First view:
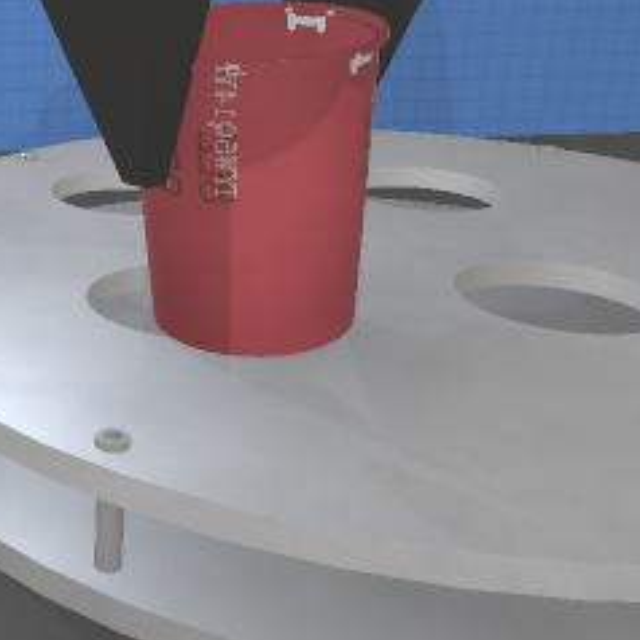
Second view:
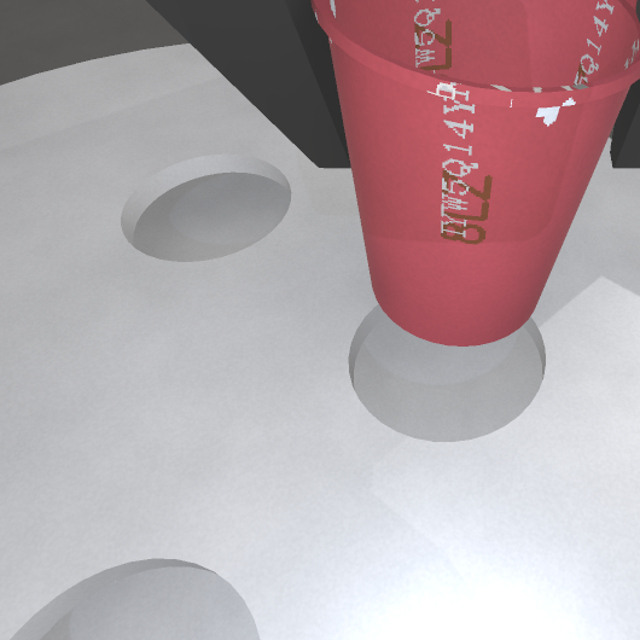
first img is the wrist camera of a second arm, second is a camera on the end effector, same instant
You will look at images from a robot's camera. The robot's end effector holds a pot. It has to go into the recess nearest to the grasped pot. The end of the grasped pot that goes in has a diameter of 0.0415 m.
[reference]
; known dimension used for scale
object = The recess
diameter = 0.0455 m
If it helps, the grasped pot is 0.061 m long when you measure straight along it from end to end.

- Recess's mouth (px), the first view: (186, 299)
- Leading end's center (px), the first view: (252, 311)
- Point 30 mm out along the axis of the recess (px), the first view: (193, 172)
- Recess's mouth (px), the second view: (448, 352)
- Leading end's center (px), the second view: (457, 277)
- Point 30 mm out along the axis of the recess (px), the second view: (443, 258)
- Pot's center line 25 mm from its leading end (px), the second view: (467, 194)
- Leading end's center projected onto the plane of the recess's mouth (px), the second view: (457, 288)
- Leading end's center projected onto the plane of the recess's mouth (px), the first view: (250, 328)

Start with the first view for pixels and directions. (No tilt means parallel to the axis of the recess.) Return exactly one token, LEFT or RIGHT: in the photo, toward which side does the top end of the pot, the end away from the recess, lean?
LEFT

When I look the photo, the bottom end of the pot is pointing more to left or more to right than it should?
right

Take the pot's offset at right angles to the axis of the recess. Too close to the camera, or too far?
Too close.

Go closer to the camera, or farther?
Farther.

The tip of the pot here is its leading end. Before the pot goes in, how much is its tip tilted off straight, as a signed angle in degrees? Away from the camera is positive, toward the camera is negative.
+4°

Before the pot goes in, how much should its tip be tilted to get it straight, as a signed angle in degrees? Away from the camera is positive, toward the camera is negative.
-4°
